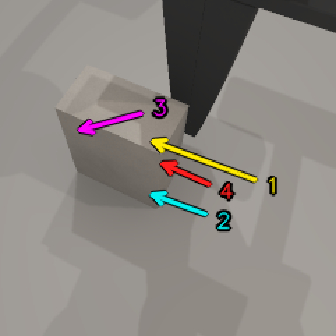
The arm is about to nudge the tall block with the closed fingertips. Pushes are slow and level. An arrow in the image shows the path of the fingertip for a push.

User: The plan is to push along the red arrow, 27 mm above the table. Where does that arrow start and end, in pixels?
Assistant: From (208, 184) to (163, 163)

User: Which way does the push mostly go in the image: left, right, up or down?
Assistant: left

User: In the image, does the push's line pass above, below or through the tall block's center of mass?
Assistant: Through it

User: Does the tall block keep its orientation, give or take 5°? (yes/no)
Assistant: yes
